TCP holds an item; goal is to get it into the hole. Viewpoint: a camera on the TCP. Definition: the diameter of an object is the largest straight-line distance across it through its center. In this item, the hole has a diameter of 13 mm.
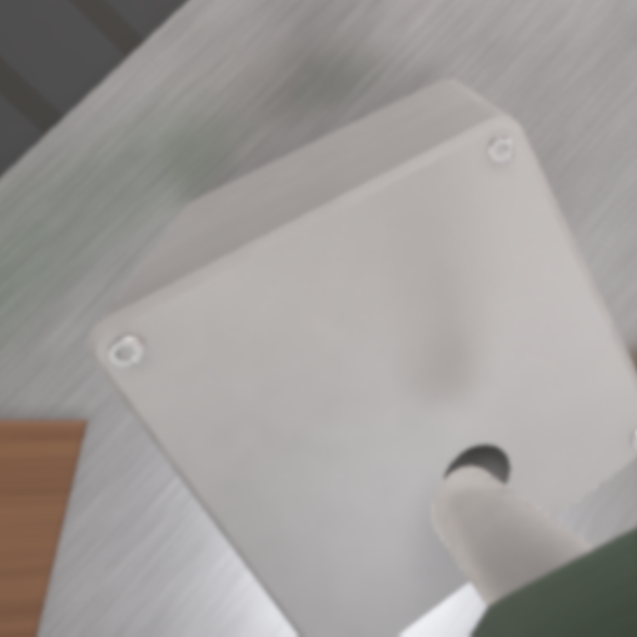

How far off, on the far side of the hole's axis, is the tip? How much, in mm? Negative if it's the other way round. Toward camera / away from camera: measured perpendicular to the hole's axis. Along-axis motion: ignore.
-7.7
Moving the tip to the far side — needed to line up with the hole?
yes
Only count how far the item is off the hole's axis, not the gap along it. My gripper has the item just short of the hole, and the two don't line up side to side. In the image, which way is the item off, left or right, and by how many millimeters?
Left, 3.2 mm
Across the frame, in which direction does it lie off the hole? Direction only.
left
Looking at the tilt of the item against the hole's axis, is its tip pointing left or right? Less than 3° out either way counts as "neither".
left
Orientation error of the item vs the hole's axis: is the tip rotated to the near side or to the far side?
far side
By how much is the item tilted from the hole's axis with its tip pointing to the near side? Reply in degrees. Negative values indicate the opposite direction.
-27
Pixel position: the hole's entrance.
(477, 476)
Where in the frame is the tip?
(464, 504)
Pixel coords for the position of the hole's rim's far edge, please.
(484, 505)
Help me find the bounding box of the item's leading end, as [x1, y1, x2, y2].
[434, 469, 494, 540]
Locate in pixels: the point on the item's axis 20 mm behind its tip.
(493, 533)
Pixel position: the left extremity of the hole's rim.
(443, 492)
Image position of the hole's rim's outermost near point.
(469, 447)
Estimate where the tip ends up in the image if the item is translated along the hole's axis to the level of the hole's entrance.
(451, 449)
